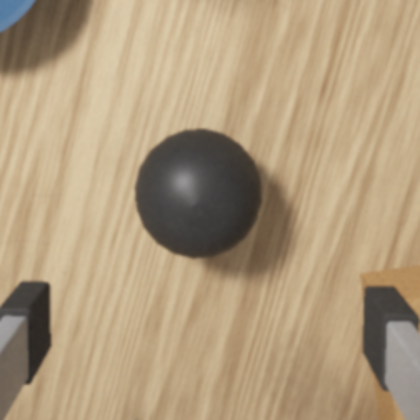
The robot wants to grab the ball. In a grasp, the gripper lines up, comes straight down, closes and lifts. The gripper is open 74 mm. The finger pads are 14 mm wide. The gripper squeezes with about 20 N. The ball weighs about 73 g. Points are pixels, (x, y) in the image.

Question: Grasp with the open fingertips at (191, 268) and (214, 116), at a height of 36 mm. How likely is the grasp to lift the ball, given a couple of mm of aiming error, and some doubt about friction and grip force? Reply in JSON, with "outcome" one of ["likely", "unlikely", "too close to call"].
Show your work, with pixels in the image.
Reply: Way in: clear.
The fingers overlap it by 25 mm from their tips.
Width at the pads: 59 mm
Once gripped, the pads press on it about 10° from head-on.
Weight: about 73 g
Center of mass: (198, 191), 2 mm horizontally from the middle of where it's gripped
The pads can hold that.
Answer: {"outcome": "likely"}
